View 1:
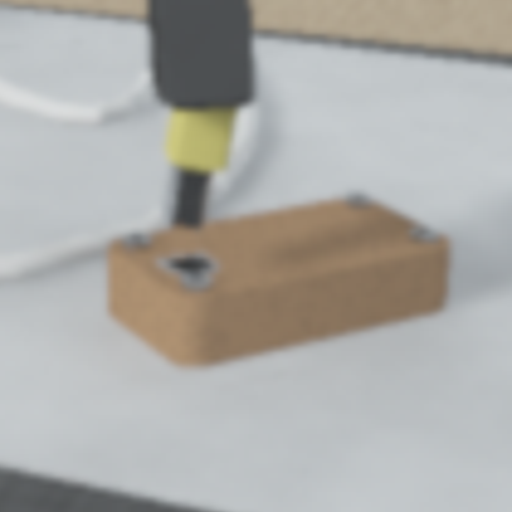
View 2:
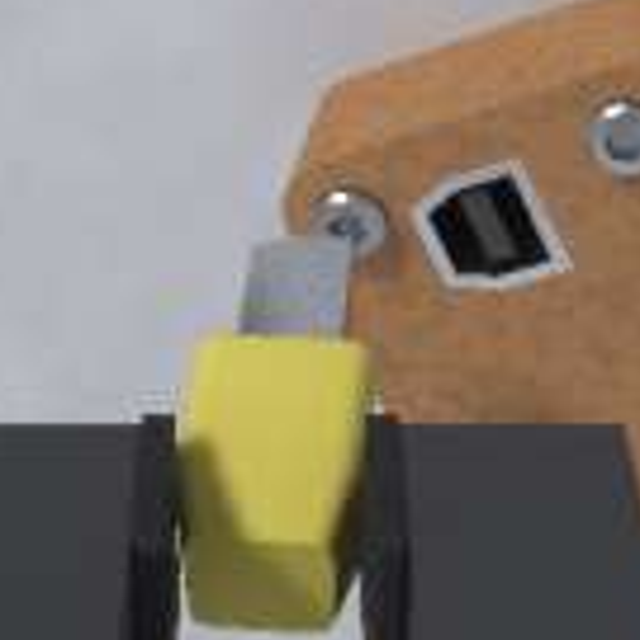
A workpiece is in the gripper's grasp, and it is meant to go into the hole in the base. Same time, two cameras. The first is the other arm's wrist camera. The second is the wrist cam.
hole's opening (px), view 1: [190, 265]
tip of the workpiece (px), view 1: [182, 223]
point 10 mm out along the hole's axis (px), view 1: [192, 217]
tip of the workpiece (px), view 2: [303, 274]
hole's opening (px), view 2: [486, 231]
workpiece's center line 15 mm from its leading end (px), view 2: [282, 423]
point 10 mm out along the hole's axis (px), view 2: [471, 301]
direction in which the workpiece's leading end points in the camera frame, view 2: [0.11, -0.61, 0.79]
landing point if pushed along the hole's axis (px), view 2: [335, 183]
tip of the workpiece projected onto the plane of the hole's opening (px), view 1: [180, 289]
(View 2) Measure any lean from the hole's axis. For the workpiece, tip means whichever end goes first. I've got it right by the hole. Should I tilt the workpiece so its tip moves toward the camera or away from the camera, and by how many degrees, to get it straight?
Tip away from the camera, 8.1°
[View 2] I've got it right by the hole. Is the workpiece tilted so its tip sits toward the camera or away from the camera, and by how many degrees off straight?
Tip toward the camera, 8.1°
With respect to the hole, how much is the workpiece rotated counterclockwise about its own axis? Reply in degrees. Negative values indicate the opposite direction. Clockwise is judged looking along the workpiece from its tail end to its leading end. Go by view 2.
-25.8
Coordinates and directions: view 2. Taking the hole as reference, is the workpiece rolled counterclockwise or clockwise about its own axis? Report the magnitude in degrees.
25.8 deg clockwise
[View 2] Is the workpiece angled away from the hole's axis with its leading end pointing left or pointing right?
left
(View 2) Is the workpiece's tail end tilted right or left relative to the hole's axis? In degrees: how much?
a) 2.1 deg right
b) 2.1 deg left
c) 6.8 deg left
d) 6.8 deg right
d
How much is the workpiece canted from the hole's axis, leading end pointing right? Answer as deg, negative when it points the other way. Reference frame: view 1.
-8.7
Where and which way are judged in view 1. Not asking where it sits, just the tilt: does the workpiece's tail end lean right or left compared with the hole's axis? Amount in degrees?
8.7 deg right
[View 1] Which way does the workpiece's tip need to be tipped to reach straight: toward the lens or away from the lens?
Away from the lens, by 6.0°.
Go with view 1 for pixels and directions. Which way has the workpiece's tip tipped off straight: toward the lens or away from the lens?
Toward the lens, by 6.0°.
